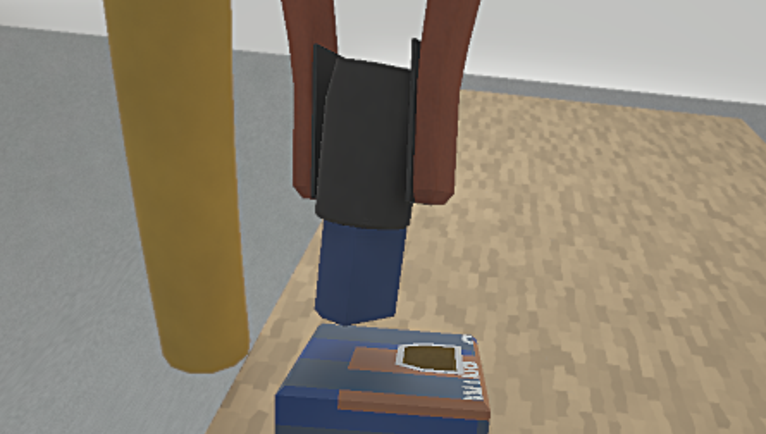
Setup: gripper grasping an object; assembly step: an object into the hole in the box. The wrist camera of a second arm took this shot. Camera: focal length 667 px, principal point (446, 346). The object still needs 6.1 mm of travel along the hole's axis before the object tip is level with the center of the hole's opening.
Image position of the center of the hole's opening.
(429, 357)
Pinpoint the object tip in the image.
(351, 314)
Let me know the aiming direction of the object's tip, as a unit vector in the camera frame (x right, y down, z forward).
[-0.16, 0.94, 0.29]
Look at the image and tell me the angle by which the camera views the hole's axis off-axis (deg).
72
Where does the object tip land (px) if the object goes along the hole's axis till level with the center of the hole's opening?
(349, 347)
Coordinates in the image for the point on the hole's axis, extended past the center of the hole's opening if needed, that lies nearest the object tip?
(432, 324)
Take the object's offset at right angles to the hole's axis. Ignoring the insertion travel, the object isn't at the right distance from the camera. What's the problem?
It's too far from the camera.
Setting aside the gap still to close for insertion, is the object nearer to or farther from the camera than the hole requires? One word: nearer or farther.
farther
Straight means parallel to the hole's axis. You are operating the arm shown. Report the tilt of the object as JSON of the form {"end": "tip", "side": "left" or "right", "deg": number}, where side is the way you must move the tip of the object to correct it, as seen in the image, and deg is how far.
{"end": "tip", "side": "right", "deg": 4}
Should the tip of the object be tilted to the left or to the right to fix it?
The tip should be tilted to the right.
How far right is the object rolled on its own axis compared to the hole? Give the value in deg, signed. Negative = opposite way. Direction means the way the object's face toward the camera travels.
-35
